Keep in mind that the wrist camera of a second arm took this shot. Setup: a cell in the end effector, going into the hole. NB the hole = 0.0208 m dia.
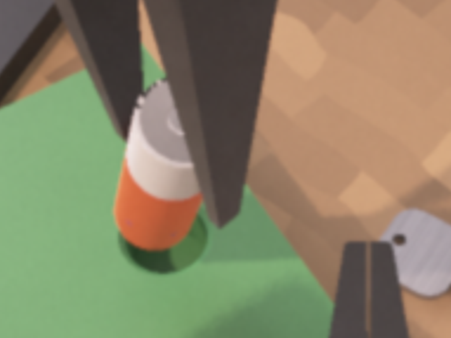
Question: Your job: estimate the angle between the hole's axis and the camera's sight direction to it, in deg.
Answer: 31°

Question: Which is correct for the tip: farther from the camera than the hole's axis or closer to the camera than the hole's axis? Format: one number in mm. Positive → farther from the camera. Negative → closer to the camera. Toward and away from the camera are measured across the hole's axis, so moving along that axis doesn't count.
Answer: -4.0

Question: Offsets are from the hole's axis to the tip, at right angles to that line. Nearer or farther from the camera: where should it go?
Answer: farther

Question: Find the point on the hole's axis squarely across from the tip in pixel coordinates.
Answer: [158, 197]

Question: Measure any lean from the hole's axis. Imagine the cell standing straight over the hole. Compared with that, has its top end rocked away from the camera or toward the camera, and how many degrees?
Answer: Toward the camera, 18 degrees.

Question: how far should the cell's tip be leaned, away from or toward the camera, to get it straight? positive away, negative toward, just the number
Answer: -18°

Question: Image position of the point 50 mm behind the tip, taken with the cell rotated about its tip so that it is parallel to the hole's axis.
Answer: [127, 83]

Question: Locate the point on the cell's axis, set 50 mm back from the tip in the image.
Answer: [176, 145]

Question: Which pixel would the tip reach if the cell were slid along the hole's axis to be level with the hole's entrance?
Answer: [161, 249]

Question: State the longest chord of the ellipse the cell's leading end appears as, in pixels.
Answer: 78 px

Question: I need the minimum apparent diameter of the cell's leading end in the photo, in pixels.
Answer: 74 px

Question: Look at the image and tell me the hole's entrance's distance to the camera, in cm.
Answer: 30.8 cm

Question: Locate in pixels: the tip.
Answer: [154, 212]

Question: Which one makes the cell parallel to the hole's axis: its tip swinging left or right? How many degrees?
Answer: right, 8°

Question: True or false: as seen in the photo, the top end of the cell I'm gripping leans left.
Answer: False

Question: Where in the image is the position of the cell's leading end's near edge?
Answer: [159, 249]
